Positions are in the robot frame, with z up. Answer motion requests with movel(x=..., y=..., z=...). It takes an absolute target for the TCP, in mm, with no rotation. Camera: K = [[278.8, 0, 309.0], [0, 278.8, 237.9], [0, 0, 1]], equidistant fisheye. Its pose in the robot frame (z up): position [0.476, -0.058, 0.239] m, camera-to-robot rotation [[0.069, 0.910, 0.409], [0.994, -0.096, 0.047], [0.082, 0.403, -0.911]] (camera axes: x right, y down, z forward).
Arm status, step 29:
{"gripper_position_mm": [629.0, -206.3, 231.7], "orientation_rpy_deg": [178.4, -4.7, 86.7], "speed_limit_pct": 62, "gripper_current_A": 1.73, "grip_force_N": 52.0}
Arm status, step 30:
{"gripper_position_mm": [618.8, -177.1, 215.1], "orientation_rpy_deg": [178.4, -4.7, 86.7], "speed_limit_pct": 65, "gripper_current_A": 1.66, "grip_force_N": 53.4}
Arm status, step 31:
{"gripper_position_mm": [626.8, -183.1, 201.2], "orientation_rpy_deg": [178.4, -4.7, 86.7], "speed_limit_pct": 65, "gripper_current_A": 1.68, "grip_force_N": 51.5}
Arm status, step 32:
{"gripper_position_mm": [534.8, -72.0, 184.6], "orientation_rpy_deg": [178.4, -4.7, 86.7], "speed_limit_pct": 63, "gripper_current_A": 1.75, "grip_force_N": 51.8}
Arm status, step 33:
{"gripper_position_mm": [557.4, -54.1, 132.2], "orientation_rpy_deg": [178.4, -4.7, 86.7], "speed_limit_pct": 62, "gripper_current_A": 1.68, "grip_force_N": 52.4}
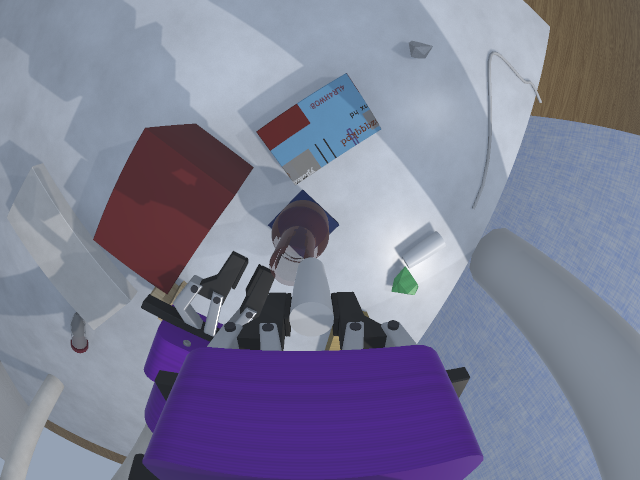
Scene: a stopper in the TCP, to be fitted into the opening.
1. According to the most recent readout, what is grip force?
52.4 N
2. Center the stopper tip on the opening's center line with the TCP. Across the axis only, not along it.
movel(x=556.1, y=-65.6, z=130.6)
